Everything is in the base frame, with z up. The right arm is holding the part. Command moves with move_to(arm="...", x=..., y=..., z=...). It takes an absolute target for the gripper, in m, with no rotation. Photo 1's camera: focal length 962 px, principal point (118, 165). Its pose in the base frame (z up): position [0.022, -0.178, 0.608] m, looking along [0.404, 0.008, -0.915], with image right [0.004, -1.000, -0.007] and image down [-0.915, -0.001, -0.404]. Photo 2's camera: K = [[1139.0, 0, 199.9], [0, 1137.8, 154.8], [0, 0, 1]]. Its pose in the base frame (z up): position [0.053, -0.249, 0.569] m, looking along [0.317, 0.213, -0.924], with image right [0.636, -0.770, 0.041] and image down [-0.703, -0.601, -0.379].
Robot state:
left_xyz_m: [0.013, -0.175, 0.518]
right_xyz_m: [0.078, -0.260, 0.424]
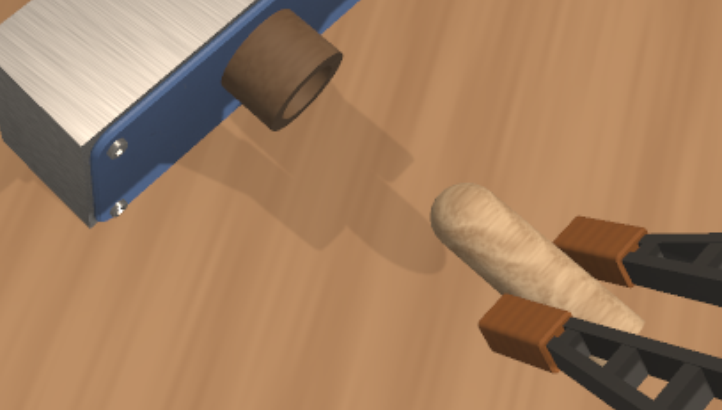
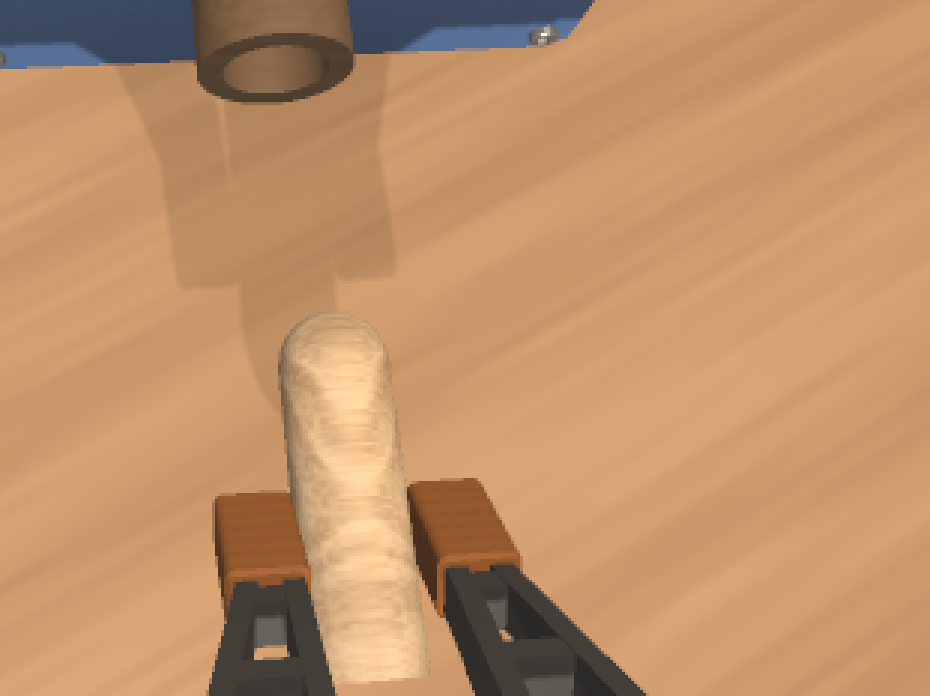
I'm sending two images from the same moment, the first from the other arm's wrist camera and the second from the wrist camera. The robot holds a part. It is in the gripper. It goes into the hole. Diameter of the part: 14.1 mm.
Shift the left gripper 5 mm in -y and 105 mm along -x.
move_to(arm="left", x=-0.092, y=-0.180, z=0.518)
